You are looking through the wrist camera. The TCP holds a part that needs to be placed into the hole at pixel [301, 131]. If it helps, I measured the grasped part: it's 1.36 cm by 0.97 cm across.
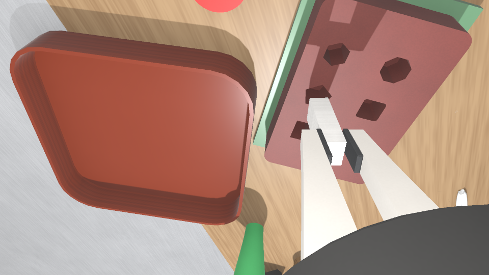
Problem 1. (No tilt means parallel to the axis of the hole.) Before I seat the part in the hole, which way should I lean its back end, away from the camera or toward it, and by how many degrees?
Away from the camera, by 3 degrees.
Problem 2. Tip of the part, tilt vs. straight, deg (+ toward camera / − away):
-3°
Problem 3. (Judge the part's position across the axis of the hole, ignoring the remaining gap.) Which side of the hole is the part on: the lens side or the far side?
the lens side
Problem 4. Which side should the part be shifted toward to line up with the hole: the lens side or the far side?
the far side
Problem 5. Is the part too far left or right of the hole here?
right
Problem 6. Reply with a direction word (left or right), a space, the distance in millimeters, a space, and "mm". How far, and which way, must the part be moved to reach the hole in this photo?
left 9.5 mm
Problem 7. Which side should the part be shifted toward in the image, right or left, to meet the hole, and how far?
Left, 9.5 mm
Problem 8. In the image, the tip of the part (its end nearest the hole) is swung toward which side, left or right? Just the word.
left
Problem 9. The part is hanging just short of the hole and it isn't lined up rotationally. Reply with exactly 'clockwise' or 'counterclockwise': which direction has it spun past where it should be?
counterclockwise
